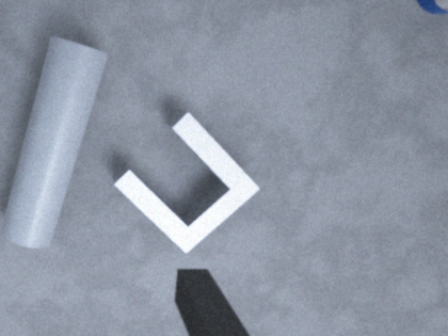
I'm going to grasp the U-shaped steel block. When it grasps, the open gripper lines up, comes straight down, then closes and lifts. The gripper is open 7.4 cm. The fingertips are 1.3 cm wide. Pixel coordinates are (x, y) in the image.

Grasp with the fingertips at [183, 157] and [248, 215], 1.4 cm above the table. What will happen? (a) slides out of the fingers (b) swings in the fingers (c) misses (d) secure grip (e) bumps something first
d
